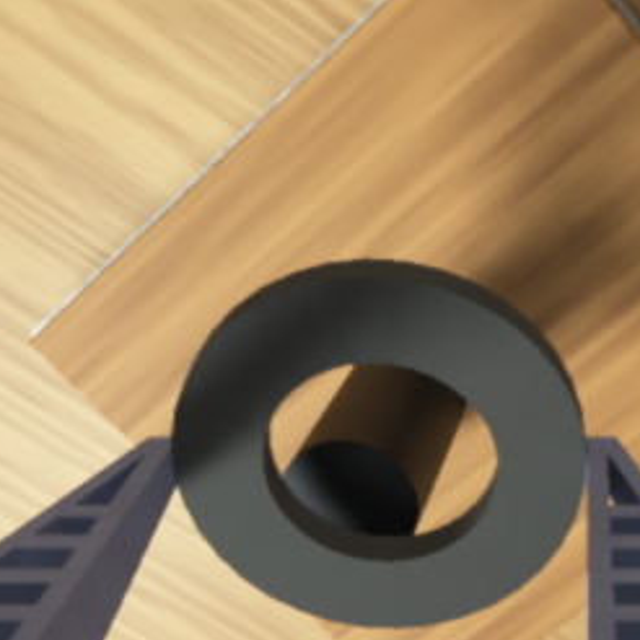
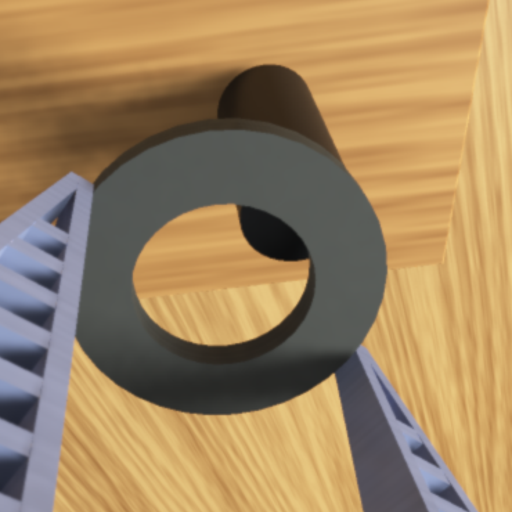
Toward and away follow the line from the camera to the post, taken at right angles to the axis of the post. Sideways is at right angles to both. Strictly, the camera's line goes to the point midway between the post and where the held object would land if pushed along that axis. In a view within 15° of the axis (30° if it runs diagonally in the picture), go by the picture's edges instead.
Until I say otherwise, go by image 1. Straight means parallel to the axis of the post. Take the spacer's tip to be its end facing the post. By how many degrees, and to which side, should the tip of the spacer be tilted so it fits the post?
8.8° to the right
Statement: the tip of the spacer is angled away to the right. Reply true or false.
false
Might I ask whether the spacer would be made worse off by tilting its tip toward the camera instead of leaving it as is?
Yes
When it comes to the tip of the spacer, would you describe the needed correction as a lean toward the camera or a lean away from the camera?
Away
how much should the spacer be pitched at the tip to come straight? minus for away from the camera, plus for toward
-2.5°
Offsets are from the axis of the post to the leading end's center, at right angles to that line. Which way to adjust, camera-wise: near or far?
Far.
